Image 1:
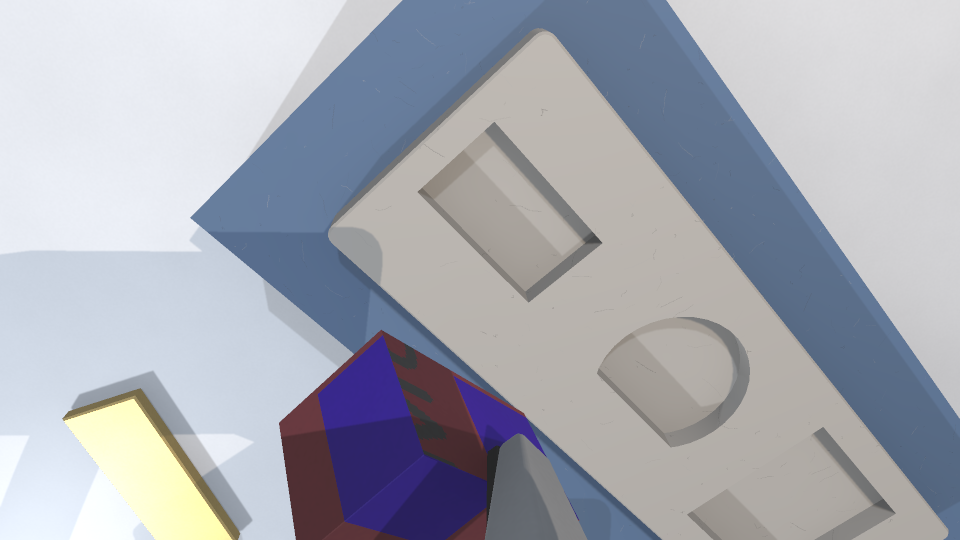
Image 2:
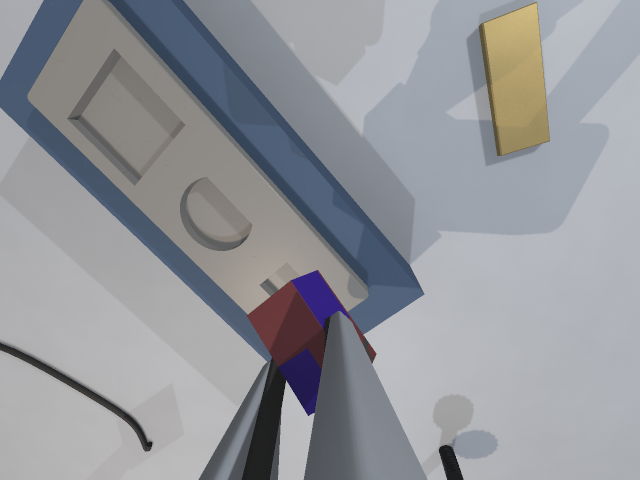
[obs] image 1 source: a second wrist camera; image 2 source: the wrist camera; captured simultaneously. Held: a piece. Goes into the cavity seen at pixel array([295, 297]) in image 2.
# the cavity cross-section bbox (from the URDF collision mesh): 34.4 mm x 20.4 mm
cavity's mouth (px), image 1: (512, 218)
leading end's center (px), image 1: (412, 416)
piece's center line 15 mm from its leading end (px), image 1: (442, 503)
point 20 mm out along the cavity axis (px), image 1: (524, 257)
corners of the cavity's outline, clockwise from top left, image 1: (417, 191), (494, 121), (602, 243), (528, 302)
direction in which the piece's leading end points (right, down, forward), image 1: [-0.34, -0.60, 0.73]
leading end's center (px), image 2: (325, 324)
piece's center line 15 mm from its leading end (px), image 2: (307, 341)
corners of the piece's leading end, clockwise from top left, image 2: (280, 299), (318, 269), (376, 353), (332, 379)
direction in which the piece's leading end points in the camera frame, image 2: [0.38, -0.05, 0.92]
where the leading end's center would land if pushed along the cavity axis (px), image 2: (332, 272)
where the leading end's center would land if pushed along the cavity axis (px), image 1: (420, 286)
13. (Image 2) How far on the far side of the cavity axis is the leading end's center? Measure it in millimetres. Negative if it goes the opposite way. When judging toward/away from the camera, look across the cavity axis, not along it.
-19
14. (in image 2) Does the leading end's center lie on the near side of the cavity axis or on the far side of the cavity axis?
near side
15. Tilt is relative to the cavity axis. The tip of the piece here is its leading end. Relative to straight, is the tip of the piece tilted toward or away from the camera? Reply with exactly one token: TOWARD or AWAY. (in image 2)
AWAY
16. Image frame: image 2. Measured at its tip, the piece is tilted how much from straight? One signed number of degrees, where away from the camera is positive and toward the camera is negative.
+9°
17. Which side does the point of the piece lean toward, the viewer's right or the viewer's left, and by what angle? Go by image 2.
The viewer's right, 20°
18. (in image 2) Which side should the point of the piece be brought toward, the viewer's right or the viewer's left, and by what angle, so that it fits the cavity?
The viewer's left, 20°
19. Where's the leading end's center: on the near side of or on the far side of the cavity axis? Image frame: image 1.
far side
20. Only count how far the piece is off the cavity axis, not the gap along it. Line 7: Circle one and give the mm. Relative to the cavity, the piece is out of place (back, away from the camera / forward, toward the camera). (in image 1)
Back, away from the camera, 13 mm
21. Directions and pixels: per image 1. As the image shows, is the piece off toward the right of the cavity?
No
